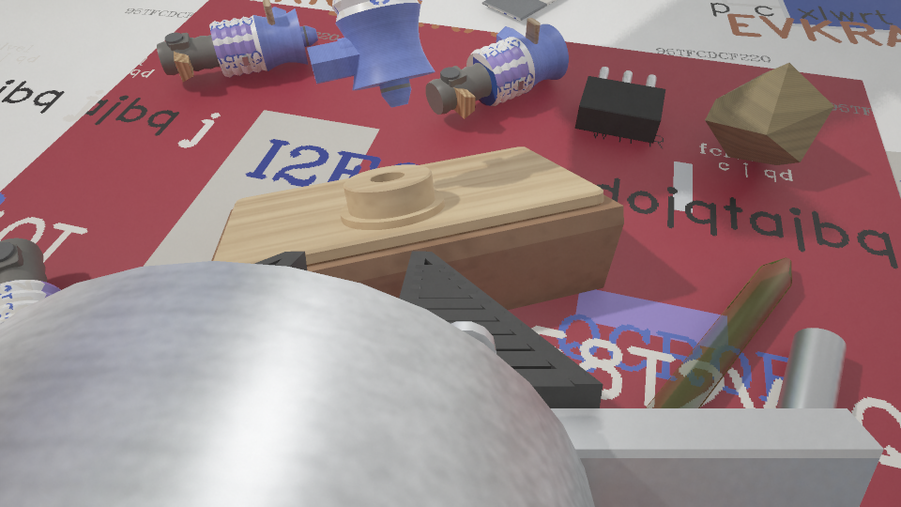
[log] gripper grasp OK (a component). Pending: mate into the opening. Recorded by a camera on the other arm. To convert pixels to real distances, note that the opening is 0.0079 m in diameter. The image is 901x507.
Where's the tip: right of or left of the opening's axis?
Right
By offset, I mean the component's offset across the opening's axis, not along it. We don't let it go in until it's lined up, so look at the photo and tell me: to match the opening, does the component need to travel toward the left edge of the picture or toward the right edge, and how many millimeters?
Toward the left edge, 5.4 mm
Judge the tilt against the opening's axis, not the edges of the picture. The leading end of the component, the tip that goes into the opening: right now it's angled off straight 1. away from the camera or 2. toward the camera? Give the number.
2
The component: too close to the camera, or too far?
Too far
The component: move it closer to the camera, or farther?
Closer
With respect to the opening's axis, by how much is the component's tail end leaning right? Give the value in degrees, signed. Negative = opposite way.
-4
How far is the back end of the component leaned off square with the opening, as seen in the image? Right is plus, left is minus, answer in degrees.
-4°
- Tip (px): [399, 105]
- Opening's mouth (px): [387, 176]
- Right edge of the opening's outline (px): [404, 173]
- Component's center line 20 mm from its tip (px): [378, 13]
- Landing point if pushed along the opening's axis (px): [409, 165]
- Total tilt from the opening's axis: 9 degrees
